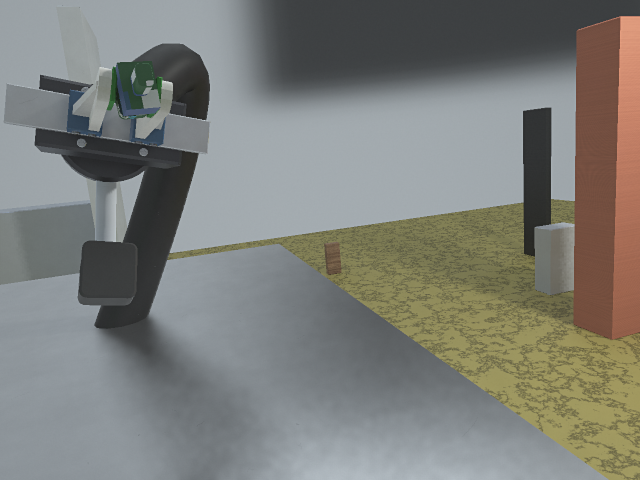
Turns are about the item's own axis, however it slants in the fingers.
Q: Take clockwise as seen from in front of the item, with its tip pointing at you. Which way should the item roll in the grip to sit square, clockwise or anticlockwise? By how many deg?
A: clockwise, 16°

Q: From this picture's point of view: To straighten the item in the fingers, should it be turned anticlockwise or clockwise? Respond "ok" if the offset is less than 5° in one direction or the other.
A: clockwise

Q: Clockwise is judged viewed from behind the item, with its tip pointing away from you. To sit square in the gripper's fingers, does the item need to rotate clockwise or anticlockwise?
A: anticlockwise
